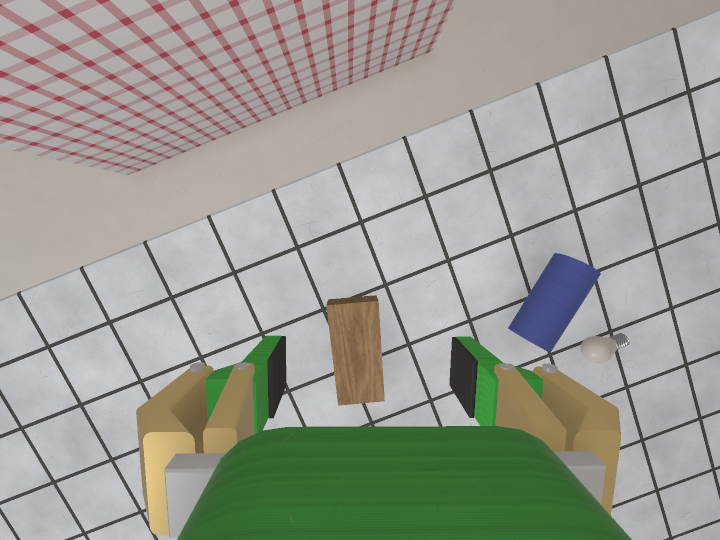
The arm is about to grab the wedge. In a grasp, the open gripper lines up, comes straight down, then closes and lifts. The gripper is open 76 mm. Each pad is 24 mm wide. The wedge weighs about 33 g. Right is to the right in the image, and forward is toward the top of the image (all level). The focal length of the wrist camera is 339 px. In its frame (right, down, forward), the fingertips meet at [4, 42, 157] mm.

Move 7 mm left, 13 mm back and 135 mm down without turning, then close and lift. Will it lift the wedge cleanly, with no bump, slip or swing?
Yes

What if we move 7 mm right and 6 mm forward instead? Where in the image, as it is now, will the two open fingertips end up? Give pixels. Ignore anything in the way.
[301, 348] and [466, 348]

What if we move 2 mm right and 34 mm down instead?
[300, 335] and [435, 336]
